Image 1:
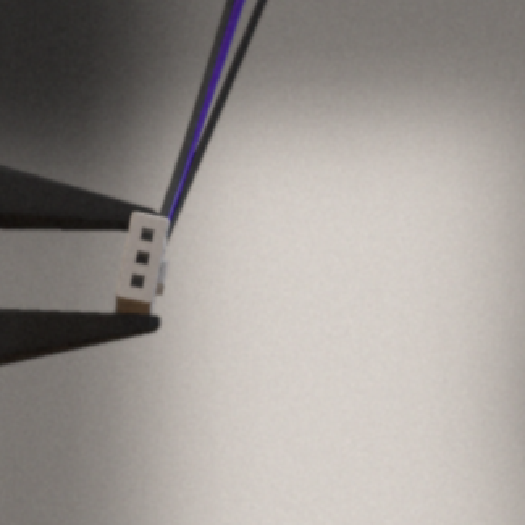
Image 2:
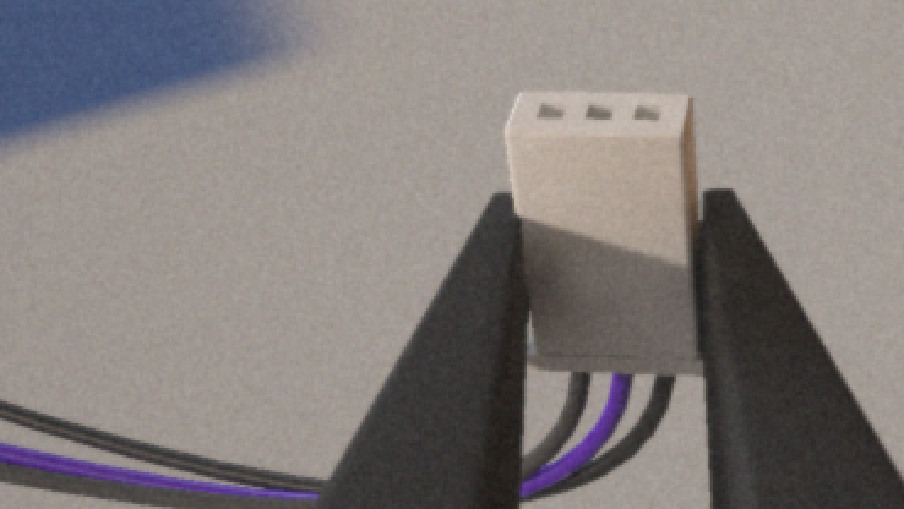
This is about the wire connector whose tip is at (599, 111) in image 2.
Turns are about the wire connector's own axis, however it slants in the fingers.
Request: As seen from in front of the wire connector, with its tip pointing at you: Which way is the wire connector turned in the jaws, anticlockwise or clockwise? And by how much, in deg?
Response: clockwise, 9°
